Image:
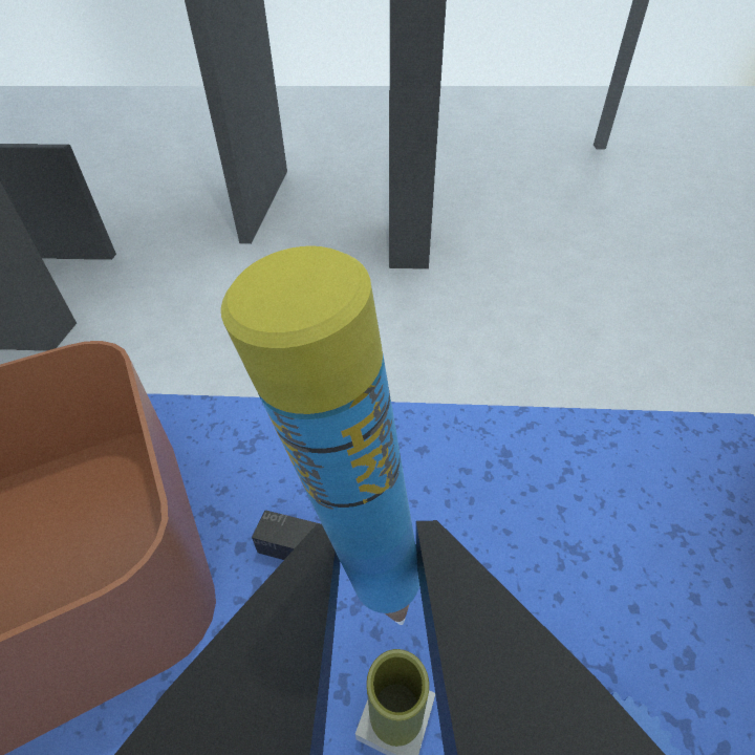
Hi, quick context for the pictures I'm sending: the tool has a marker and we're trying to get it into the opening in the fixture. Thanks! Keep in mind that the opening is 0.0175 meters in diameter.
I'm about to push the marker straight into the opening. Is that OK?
No. Swing the marker's back end 6.4° to the right and 5.6° toward the top of the picture, pivoting on its leading end. Move the marker 1.3 mm toward the bottom of the picture. Then guide it straight in.
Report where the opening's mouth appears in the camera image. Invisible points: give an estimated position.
(397, 682)
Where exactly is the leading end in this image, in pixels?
(401, 622)
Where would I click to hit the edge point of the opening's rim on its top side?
(397, 656)
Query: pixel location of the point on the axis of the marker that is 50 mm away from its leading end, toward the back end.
(379, 555)
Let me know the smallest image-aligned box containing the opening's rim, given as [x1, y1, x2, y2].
[373, 656, 422, 711]
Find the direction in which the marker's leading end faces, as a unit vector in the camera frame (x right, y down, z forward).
[0.13, 0.65, 0.75]
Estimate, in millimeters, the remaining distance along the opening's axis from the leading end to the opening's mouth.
Unclear when looking along the axis: probably 46 to 68 mm. A side view would settle it.
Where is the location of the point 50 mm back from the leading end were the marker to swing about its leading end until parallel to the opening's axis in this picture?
(405, 532)
